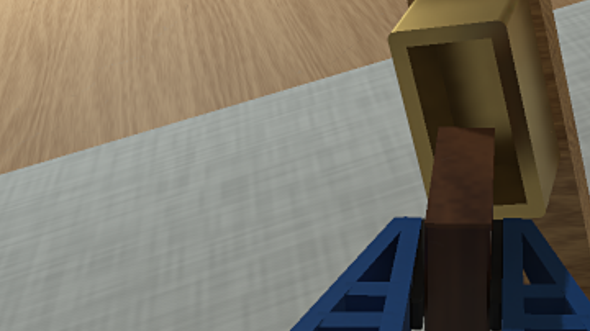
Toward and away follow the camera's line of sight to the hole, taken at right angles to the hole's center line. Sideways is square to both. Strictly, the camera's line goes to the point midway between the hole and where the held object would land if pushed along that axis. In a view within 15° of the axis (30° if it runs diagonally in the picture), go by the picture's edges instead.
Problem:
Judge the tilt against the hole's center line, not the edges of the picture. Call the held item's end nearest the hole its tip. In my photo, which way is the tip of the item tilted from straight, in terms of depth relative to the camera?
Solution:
Away from the camera

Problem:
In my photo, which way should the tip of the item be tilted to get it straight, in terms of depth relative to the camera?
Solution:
Toward the camera

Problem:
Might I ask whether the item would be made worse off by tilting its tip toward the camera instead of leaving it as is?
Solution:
No

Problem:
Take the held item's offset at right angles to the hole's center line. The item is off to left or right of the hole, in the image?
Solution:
Right

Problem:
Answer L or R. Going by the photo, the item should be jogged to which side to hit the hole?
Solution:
L

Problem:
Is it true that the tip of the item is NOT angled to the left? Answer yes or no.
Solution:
no

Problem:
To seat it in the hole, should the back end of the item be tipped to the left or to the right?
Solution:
left

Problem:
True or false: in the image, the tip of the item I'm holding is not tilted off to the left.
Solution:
False

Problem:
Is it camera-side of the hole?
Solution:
No.

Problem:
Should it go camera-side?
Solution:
Yes.

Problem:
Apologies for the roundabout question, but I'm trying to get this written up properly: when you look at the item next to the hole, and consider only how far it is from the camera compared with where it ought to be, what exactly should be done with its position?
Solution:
Move it closer to the camera

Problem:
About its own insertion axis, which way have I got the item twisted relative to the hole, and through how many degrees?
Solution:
Clockwise, through 12.4 degrees.

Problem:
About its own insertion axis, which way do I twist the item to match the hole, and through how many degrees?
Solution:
Counterclockwise, through 12.4 degrees.
